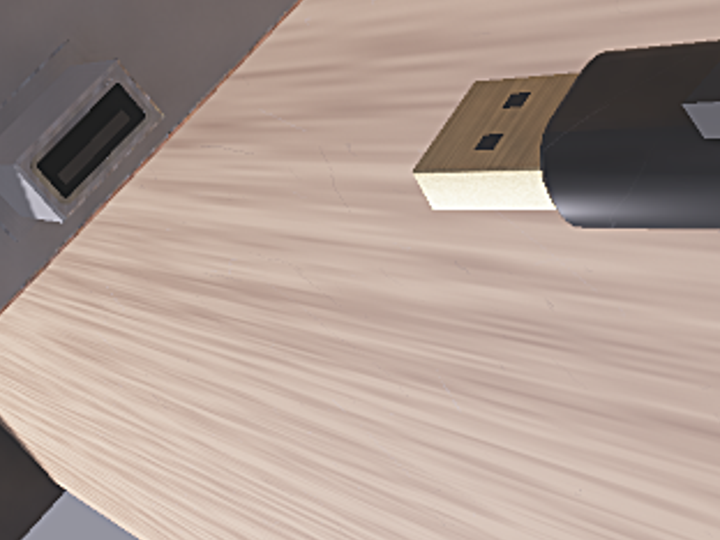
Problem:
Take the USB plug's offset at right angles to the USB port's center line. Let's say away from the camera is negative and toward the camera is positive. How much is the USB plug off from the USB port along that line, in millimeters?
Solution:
-22 mm
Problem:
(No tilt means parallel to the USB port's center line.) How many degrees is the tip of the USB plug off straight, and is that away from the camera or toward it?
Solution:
17°, toward the camera
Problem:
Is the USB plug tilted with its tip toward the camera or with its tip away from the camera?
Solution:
It's tilted 17° with its tip toward the camera.
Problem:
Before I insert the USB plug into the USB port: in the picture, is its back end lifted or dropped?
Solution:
Lifted
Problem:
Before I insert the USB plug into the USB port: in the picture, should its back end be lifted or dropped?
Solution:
Dropped
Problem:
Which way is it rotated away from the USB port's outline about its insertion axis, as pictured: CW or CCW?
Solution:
CW
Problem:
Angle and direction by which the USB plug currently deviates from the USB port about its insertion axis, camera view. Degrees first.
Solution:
2° clockwise
